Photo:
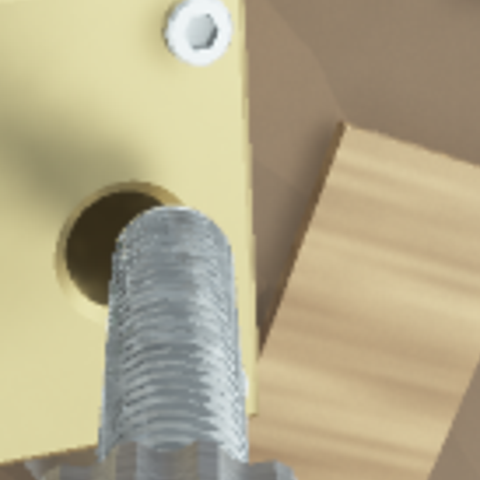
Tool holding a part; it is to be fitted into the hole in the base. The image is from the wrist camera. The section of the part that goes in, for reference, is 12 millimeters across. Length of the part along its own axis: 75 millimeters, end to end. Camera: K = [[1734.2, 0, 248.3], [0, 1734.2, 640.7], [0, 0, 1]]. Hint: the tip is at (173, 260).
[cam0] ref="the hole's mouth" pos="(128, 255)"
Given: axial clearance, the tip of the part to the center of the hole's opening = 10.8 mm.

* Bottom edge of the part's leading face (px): (174, 315)
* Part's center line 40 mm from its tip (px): (173, 451)
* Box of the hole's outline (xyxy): [68, 195, 186, 313]
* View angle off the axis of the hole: 25 degrees
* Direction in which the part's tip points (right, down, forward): [-0.04, -0.56, 0.83]
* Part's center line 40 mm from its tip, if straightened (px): (321, 432)

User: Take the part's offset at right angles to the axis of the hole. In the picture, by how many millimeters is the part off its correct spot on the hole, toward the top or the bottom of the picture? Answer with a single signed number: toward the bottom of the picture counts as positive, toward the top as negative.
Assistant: -3 mm

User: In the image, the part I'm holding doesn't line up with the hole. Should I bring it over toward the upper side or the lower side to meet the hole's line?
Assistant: lower

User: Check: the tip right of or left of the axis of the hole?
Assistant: Right

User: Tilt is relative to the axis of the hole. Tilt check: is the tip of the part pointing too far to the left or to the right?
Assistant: right

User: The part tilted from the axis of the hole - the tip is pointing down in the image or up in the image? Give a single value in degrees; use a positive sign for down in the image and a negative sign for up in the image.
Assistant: -1
